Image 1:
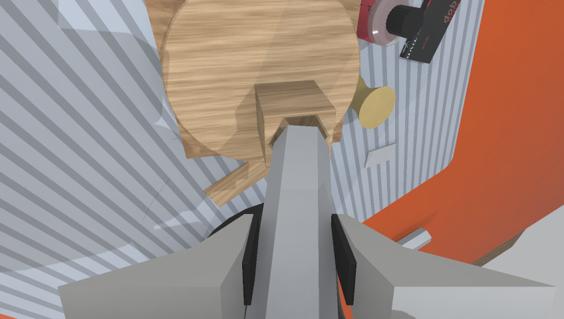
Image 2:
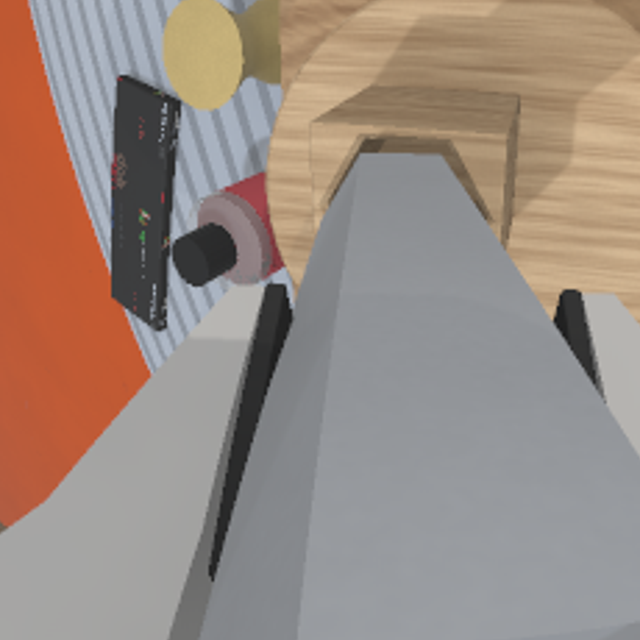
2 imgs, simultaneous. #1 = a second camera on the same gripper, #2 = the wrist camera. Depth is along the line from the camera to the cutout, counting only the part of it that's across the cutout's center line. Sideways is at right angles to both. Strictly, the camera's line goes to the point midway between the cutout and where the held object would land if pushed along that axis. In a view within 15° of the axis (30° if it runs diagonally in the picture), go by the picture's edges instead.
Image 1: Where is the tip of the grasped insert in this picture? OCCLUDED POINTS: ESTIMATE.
(301, 145)

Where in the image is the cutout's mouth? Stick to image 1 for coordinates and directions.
(299, 140)

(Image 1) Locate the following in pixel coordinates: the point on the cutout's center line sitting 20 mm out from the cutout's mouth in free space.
(312, 168)

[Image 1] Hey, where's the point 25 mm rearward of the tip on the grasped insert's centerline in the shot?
(298, 189)

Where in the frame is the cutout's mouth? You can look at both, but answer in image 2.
(403, 212)

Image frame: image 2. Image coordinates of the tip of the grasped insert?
(399, 220)

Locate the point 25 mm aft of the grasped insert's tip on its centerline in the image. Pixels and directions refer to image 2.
(407, 273)

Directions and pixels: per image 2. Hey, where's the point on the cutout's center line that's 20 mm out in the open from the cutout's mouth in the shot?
(368, 265)

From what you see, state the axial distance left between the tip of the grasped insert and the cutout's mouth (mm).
3.4

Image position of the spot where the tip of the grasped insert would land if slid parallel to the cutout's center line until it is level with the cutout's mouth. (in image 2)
(404, 213)

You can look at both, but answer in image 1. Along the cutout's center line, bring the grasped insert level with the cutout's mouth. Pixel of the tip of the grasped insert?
(299, 140)

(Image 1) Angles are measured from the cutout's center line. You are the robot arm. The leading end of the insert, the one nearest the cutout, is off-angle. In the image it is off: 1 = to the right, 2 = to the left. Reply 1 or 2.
1

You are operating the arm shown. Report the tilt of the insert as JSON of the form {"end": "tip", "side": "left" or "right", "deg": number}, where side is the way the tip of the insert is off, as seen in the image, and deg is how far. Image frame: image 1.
{"end": "tip", "side": "right", "deg": 17}

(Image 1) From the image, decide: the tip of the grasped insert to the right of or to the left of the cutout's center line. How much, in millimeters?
0.1 mm left

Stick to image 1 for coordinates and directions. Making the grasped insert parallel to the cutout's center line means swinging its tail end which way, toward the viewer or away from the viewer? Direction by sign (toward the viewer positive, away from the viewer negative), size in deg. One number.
1
